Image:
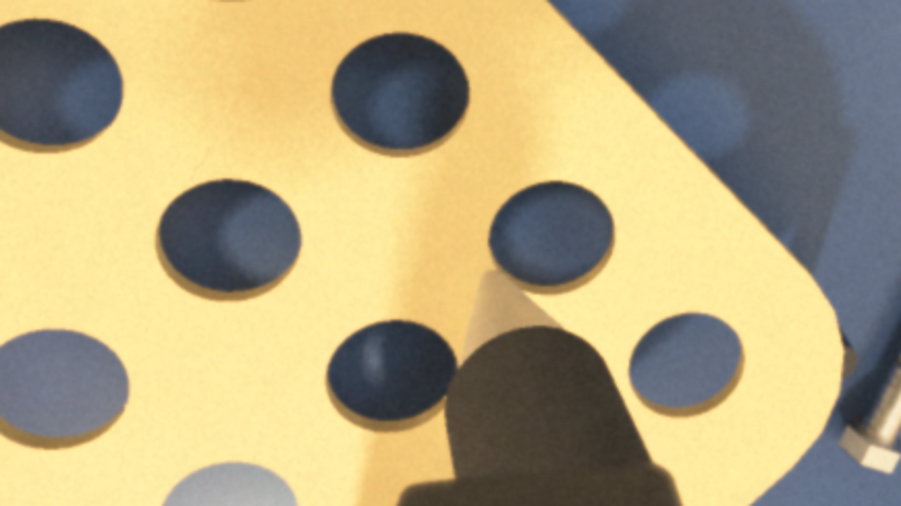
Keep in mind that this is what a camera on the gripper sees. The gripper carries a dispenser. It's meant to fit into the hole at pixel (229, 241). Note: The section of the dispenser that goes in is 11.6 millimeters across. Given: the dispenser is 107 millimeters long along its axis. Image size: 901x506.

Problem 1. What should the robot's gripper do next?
Tilt the dispenser's back end 3° to the left and 6° away from the viewer, pivoting on its leading end. Shift the dispenser 25.7 mm to the left and 12.1 mm away from the viewer. Then guide it straight in.
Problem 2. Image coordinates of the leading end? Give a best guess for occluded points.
[491, 281]
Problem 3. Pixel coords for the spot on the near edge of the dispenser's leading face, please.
[493, 269]
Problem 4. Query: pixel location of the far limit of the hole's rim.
[221, 301]
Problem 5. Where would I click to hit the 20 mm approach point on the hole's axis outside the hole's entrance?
[202, 316]
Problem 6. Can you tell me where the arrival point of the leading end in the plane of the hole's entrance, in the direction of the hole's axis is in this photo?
[482, 166]
